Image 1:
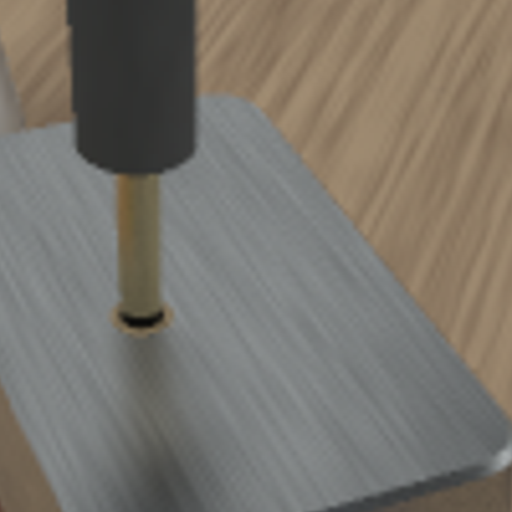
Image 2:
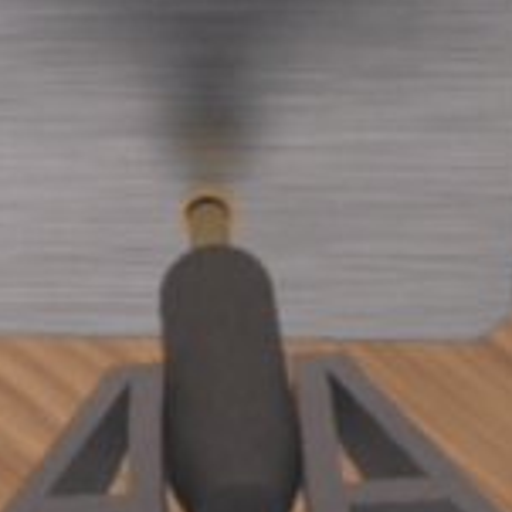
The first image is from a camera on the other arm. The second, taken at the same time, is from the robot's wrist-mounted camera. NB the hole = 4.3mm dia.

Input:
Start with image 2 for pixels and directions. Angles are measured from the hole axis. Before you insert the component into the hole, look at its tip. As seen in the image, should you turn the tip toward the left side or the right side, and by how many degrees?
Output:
The right side, 2 degrees
